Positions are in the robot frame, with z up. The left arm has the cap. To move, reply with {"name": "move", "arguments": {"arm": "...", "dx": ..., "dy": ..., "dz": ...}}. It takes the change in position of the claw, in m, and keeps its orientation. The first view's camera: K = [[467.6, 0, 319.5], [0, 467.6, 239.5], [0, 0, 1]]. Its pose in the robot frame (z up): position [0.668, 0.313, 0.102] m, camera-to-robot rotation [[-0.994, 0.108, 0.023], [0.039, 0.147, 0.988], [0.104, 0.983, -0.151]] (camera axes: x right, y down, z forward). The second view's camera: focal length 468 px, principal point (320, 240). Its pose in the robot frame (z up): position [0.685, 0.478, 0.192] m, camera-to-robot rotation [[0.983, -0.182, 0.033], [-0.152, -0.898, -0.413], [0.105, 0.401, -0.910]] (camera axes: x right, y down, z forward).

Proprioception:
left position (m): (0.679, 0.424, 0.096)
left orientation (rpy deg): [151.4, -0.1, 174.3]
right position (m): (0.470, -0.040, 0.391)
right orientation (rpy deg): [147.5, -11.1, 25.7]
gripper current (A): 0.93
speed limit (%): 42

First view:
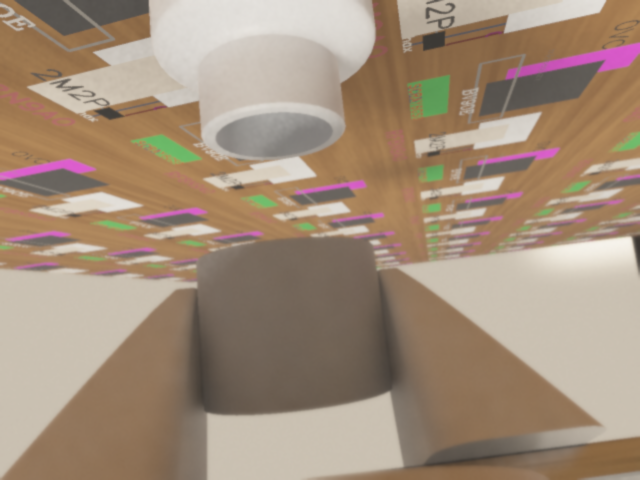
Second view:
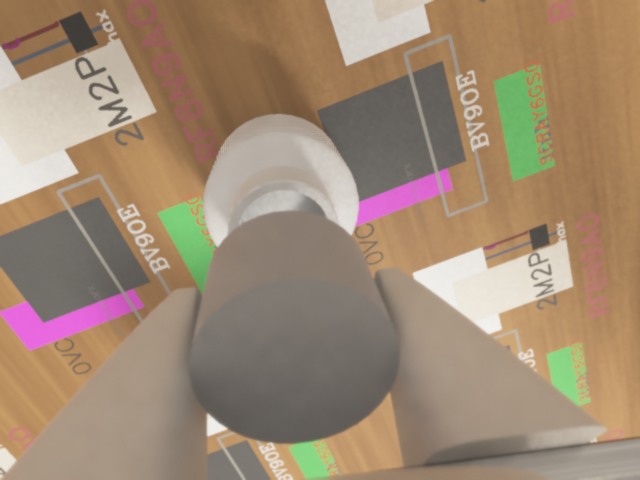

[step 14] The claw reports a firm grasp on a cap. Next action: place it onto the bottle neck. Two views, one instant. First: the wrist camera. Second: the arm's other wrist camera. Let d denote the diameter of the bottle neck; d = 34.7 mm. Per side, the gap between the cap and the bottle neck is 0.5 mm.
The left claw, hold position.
{"name": "move", "arguments": {"arm": "left", "dx": 0.000, "dy": 0.000, "dz": 0.000}}

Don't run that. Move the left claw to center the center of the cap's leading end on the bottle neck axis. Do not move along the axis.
{"name": "move", "arguments": {"arm": "left", "dx": 0.000, "dy": 0.001, "dz": 0.000}}
